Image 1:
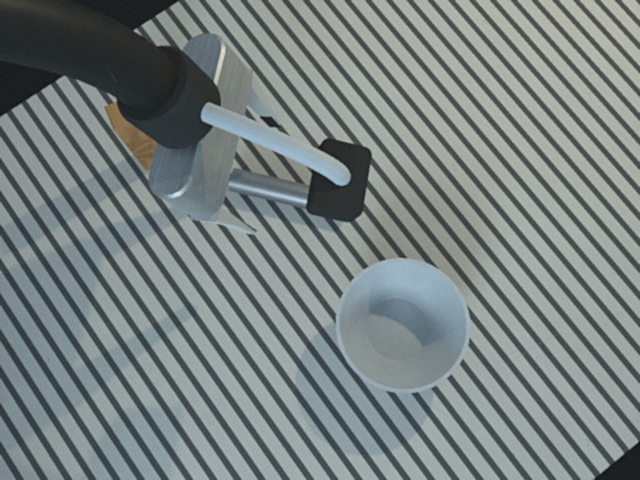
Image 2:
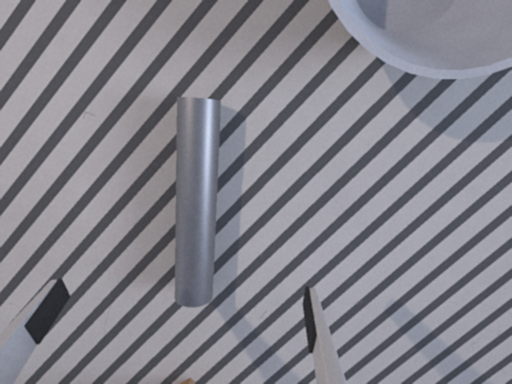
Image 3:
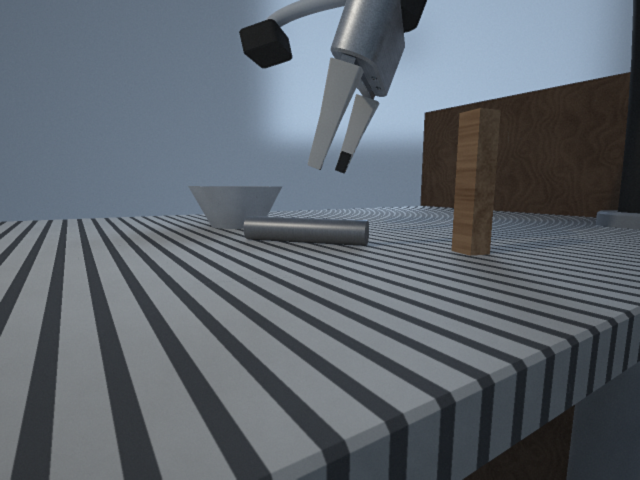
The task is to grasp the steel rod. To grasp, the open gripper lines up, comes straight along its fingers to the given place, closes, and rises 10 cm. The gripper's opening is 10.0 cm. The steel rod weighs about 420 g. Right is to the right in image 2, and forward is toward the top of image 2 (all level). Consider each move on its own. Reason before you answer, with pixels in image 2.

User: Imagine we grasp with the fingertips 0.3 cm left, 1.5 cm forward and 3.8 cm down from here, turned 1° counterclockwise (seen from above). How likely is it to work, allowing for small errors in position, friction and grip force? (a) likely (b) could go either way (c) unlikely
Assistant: Open fingertips: (102, 225) and (288, 228)
Their height above the table: 3.1 cm
Way in: clear.
Between the pads: nothing. They close 0.6 cm short of it.
Answer: c

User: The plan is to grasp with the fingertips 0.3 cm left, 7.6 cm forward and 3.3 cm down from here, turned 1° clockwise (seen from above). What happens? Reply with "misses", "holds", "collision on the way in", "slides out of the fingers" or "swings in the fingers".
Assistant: Open fingertips: (80, 103) and (292, 114)
Their height above the table: 3.7 cm
Way in: clear.
Between the pads: nothing. They close 1.2 cm short of it.
Answer: misses

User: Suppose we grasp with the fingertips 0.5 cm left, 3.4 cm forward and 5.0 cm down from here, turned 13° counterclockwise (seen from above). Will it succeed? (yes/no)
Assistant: Open fingertips: (109, 204) and (282, 171)
Their height above the table: 1.9 cm
Way in: clear.
The fingers overlap it by 0.7 cm from their tips.
They meet a corner or a slope.
That's too steep for friction to hold.
Answer: no

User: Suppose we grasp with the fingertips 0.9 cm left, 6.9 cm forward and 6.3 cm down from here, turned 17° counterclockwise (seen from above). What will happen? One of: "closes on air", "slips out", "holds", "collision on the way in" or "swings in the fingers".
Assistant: Open fingertips: (108, 145) and (273, 100)
Their height above the table: 0.7 cm
Way in: clear.
The fingers overlap it by 2.0 cm from their tips.
Width at the pads: 2.8 cm
Once gripped, the pads press on it about 15° from head-on.
Weight: about 420 g
Center of mass: (196, 205)
That's more twist than the pads can resist.
Answer: swings in the fingers

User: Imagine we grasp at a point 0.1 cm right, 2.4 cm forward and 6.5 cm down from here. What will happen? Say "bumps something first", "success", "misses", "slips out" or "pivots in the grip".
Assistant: Open fingertips: (128, 196) and (290, 201)
Their height above the table: 0.5 cm
Way in: clear.
The fingers overlap it by 2.2 cm from their tips.
Width at the pads: 2.3 cm
Once gripped, the pads press on it head-on.
Weight: about 420 g
Center of mass: (196, 205)
The pads can hold that.
Answer: success
